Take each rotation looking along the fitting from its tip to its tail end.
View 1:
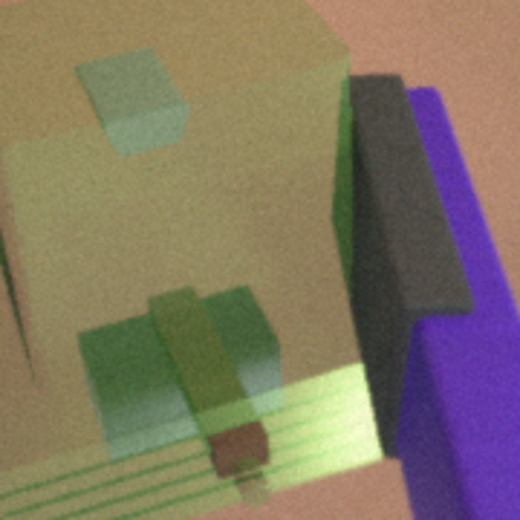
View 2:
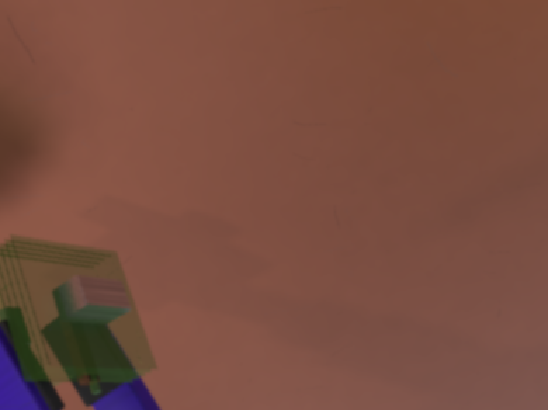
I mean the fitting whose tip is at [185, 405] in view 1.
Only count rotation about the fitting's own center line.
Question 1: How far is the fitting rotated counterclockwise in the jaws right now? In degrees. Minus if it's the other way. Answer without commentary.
-15.3
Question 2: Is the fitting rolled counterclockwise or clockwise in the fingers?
clockwise
